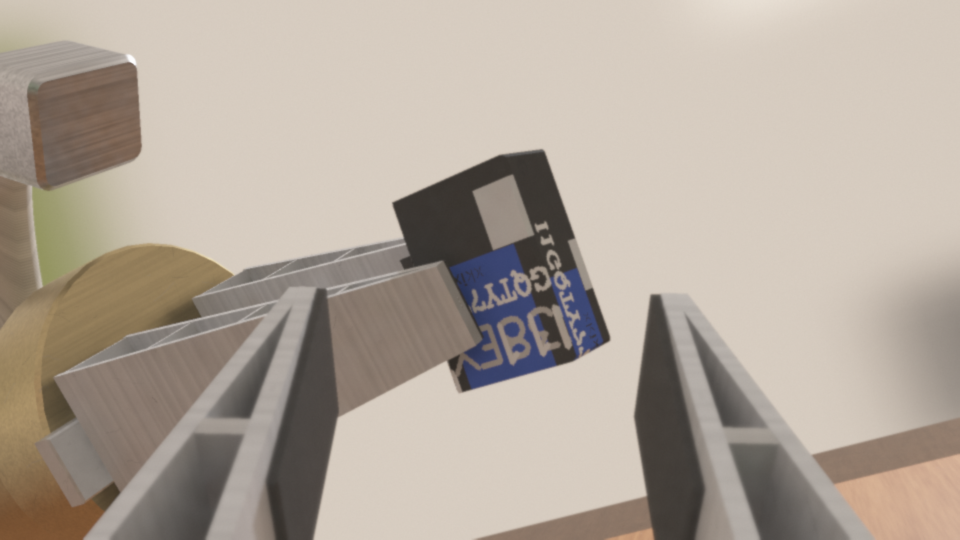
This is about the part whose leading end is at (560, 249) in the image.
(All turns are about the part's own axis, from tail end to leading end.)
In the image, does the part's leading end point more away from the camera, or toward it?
Toward

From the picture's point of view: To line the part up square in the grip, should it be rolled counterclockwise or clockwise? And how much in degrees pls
Counterclockwise, 12 deg

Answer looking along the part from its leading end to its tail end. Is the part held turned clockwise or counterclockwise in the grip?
Clockwise

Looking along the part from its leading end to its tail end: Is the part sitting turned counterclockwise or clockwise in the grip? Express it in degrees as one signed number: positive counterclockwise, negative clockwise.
-12

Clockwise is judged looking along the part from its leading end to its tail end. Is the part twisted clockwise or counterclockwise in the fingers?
Clockwise
